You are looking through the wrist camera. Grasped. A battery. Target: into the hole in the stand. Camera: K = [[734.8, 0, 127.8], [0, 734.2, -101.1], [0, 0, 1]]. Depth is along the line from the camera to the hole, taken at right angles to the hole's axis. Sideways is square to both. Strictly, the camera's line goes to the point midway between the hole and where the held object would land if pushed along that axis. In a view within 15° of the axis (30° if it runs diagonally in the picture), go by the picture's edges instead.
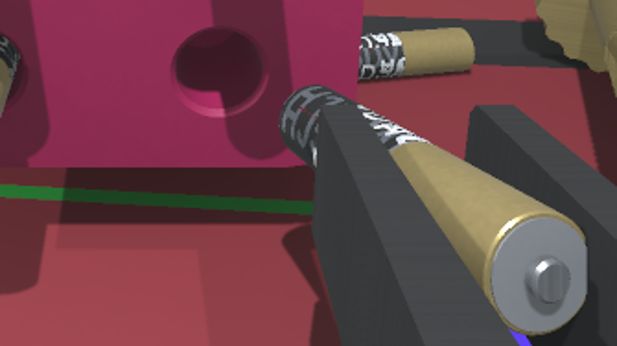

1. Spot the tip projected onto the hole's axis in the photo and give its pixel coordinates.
[227, 101]
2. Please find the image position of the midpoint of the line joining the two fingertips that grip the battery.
[406, 162]
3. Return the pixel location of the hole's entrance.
[219, 72]
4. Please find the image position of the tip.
[312, 120]
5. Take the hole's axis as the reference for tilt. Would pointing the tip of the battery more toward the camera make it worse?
No
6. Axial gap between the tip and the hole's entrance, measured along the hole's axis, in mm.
9 mm
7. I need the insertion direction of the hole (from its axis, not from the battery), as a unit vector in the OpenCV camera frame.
[0.00, -0.23, 0.97]
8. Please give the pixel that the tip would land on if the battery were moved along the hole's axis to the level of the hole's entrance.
[298, 90]
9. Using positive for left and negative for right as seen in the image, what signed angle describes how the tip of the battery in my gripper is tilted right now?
15°
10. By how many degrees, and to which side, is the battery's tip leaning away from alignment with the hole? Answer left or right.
15 degrees, left
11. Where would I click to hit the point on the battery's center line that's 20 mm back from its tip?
[387, 171]
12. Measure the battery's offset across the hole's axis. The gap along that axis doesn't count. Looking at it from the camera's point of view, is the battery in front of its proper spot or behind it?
behind
